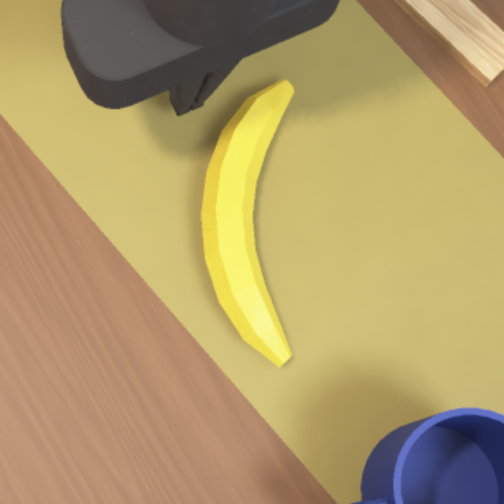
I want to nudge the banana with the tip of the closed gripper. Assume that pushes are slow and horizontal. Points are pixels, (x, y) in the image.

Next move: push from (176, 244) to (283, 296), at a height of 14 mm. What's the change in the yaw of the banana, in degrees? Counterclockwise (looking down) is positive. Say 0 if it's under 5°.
29
